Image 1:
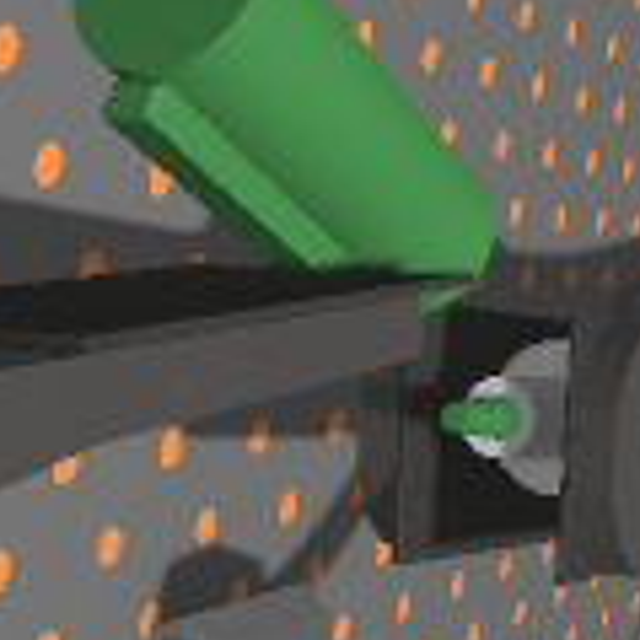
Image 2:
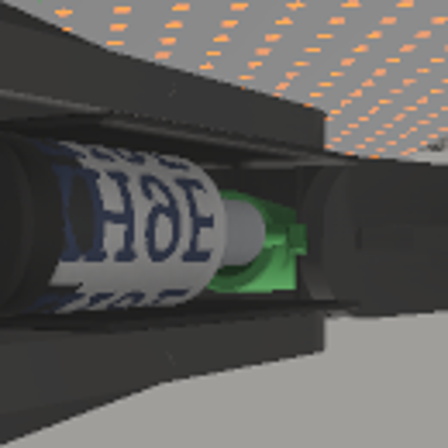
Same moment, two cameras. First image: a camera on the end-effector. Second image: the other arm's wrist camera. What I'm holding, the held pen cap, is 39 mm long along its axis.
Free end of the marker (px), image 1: (454, 417)
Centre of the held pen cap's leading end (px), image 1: (417, 237)
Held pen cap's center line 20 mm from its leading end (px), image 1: (303, 119)
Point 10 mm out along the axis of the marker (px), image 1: (398, 416)
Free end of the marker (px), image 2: (278, 234)
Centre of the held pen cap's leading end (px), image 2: (226, 241)
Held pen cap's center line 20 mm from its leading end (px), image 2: (263, 246)
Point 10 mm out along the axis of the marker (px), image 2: (319, 235)
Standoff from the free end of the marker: 10.2 mm
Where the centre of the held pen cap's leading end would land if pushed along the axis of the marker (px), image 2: (180, 240)
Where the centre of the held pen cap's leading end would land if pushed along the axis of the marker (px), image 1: (473, 250)

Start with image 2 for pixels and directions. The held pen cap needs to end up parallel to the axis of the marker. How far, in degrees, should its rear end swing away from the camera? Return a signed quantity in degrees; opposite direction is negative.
-17

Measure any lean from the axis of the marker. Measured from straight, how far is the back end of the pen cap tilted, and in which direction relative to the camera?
17°, away from the camera

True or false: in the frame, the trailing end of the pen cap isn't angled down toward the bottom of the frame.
False

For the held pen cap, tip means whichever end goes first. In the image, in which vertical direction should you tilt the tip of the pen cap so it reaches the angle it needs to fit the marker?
Down

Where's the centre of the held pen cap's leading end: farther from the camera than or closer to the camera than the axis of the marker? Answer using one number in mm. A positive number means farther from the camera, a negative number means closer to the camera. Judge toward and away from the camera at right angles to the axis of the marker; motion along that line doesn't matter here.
13.2

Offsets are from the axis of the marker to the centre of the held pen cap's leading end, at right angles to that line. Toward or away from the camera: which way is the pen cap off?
Away from the camera

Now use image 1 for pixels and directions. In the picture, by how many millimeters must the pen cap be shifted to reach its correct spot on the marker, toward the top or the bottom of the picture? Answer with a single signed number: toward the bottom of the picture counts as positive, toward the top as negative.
+13.3 mm

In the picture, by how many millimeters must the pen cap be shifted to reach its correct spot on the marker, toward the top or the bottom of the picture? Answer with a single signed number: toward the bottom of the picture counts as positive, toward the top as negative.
+13.3 mm
